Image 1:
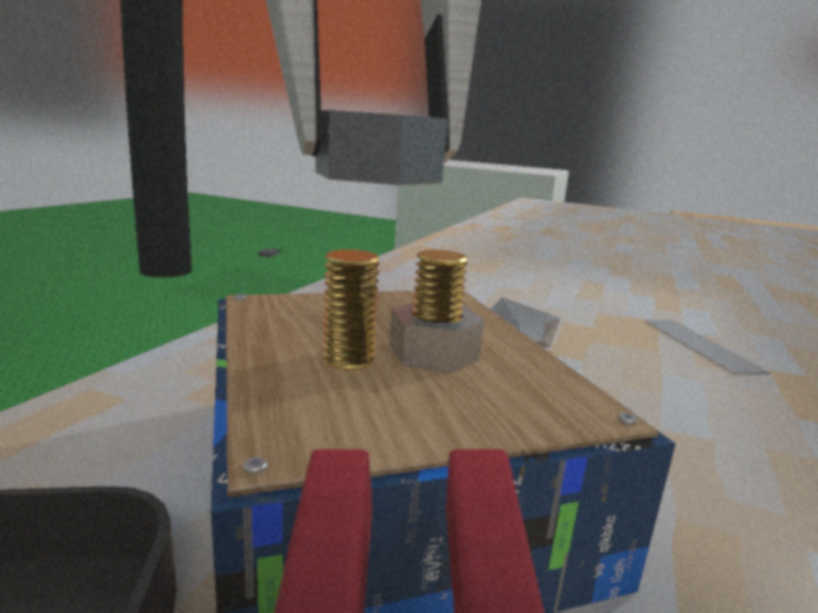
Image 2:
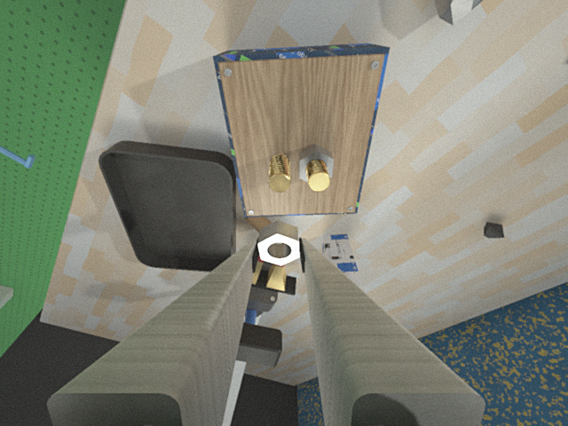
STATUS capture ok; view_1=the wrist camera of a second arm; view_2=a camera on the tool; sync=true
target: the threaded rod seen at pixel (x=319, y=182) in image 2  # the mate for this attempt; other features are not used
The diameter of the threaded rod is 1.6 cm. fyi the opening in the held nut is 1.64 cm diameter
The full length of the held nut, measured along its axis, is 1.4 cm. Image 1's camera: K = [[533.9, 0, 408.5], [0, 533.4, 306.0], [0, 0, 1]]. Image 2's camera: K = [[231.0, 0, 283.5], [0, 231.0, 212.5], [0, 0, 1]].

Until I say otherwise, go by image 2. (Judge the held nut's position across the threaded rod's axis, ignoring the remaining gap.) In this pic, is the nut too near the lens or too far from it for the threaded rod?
Too far

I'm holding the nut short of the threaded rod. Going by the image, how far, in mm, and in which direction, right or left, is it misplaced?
30.5 mm, left

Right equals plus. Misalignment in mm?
-30.5 mm
